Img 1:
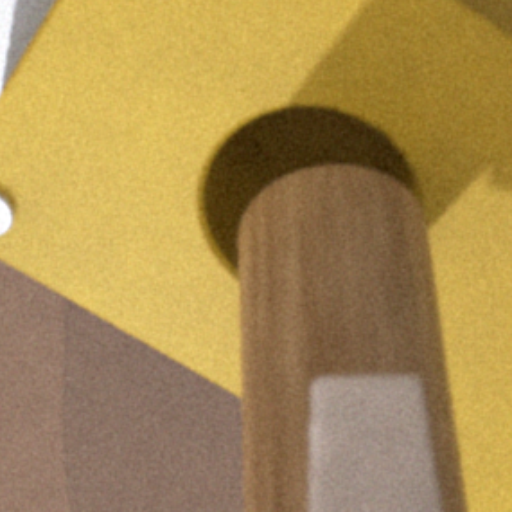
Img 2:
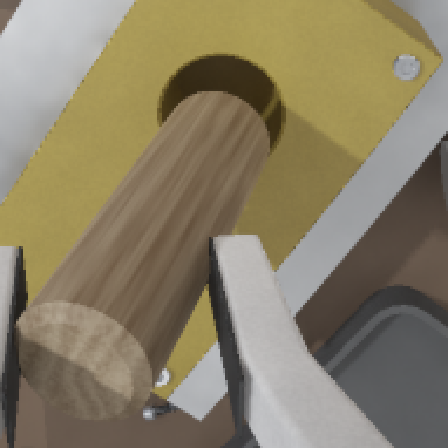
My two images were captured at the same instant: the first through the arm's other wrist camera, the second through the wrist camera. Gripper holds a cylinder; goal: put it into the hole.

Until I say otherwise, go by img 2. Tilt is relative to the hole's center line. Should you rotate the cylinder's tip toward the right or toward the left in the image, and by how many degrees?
Toward the left, 11°
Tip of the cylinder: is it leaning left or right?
Right.
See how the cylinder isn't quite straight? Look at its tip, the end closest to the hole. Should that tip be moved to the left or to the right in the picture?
Left
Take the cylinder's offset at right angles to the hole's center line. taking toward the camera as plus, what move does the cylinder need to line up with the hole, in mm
+2.7 mm
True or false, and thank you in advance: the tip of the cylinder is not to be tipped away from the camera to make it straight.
False
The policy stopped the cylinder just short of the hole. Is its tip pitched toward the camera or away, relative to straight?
Its tip is pitched toward the camera.
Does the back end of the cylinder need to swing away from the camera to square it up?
No
